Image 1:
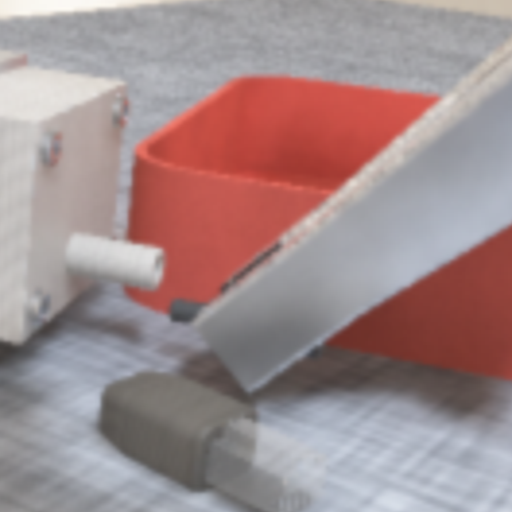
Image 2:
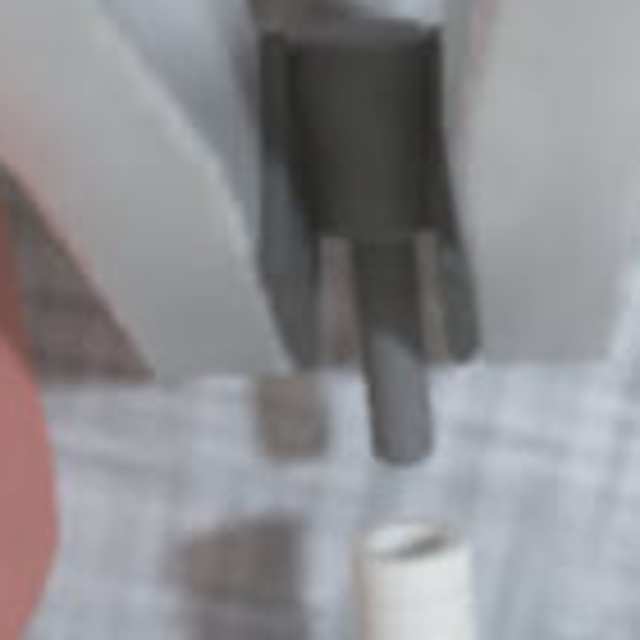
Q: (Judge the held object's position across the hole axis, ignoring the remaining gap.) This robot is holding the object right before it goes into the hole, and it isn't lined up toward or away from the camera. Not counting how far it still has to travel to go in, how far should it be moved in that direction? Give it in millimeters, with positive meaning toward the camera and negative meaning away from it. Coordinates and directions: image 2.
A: +7.6 mm
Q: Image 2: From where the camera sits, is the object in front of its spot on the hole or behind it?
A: behind
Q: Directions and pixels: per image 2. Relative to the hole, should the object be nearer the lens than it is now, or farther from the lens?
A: Nearer
